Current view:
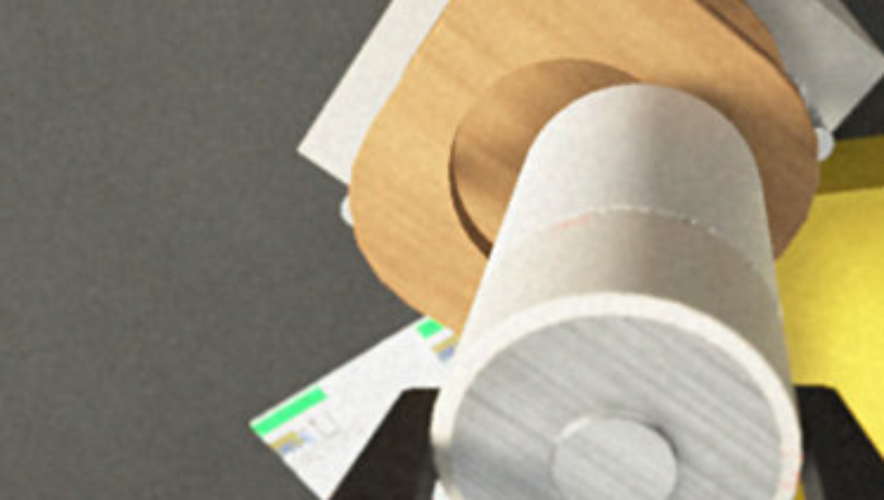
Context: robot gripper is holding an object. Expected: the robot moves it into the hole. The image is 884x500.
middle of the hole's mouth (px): [570, 181]
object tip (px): [640, 204]
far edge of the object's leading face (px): [635, 311]
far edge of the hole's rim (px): [569, 291]
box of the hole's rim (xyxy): [448, 58, 692, 291]
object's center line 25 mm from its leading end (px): [632, 284]
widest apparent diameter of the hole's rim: 244 px
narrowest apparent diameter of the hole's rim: 231 px
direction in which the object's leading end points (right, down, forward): [0.06, -0.52, 0.85]
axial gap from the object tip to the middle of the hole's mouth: 4.5 mm
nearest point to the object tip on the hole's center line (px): [569, 193]
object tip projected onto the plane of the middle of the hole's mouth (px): [639, 192]

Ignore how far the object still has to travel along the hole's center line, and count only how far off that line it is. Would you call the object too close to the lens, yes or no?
No

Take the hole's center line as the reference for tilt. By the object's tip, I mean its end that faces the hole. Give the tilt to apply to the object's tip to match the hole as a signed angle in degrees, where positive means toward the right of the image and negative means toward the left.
-3°

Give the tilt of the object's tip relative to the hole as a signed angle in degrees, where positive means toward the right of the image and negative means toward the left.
+3°

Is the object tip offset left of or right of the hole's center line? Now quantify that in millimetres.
9.7 mm right

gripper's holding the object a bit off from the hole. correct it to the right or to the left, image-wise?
to the left

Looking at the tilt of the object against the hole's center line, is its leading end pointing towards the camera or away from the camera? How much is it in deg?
0 degrees
